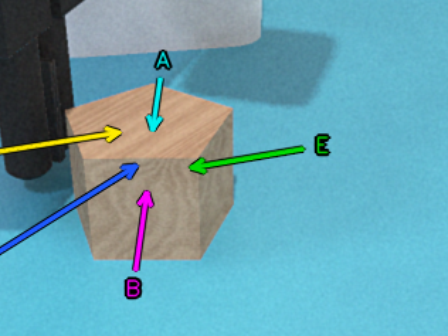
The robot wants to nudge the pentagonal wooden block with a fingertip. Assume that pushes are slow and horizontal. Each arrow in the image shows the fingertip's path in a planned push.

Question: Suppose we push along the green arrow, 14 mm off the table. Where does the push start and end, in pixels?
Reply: From (302, 149) to (192, 167)

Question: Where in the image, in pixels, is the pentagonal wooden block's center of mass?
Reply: (149, 172)

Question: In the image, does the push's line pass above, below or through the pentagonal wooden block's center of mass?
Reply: Through it

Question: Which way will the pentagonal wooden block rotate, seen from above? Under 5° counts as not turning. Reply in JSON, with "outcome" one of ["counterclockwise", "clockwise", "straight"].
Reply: {"outcome": "straight"}
